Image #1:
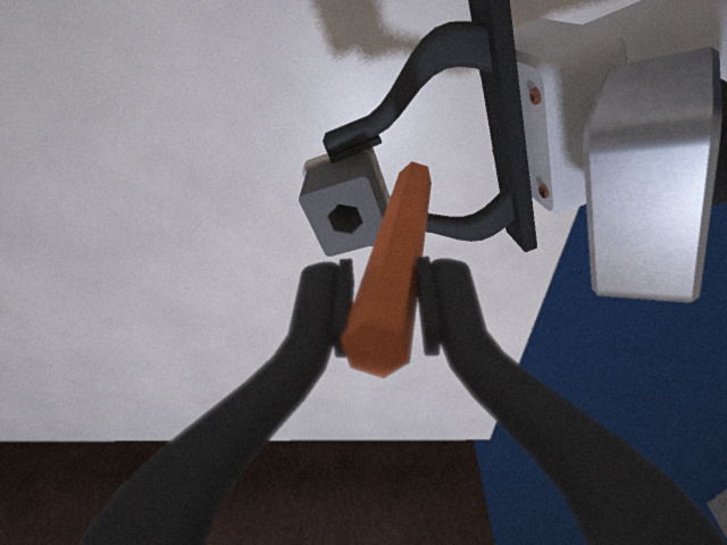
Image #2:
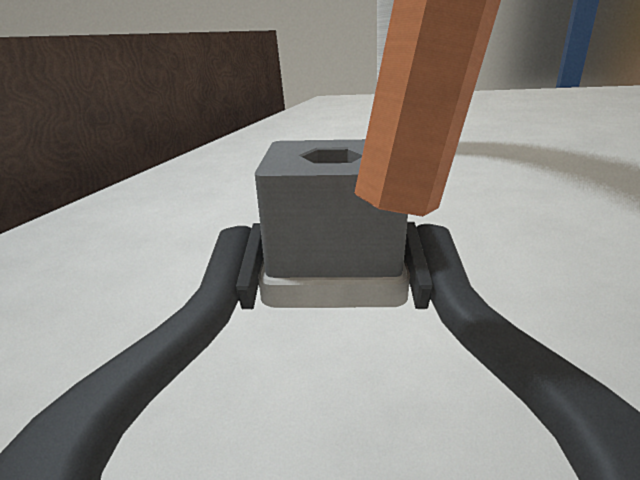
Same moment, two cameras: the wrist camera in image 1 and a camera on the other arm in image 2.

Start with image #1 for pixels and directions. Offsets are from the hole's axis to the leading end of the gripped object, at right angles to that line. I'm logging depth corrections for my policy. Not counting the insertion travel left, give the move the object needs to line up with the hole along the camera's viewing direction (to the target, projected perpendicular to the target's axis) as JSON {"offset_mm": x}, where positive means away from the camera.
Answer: {"offset_mm": 15.7}
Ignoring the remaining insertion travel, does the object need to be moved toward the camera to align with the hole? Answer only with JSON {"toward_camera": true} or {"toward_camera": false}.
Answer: {"toward_camera": false}
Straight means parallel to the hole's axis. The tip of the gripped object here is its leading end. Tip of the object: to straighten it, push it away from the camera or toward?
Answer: Toward
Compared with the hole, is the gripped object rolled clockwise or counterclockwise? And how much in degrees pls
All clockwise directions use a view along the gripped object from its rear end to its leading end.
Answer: Clockwise, 2.9°
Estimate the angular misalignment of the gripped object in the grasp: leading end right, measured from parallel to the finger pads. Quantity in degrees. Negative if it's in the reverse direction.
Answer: 8.3
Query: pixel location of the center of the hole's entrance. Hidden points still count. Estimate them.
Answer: [345, 219]
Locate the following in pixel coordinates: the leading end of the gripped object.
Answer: [415, 177]
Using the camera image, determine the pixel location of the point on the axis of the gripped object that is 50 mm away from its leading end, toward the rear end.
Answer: [399, 247]
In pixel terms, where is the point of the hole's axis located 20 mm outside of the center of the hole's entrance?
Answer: [341, 253]
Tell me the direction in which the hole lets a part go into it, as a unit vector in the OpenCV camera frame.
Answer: [0.02, -0.63, 0.78]
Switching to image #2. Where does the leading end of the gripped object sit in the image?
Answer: [396, 202]
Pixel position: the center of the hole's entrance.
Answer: [332, 154]
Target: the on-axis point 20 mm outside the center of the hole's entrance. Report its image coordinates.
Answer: [331, 36]
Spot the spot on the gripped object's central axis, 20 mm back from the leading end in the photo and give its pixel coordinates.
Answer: [440, 24]
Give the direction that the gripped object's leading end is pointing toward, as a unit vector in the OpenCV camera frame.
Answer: [-0.16, 0.91, 0.39]
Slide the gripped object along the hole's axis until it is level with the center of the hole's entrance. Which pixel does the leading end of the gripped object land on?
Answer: [395, 210]
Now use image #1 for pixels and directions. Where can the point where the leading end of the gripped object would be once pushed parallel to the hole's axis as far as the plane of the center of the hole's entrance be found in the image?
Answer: [415, 176]
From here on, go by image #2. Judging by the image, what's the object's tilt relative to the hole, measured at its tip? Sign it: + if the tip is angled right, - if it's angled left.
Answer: -10.1°
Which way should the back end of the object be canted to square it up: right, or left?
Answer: It should be canted left.
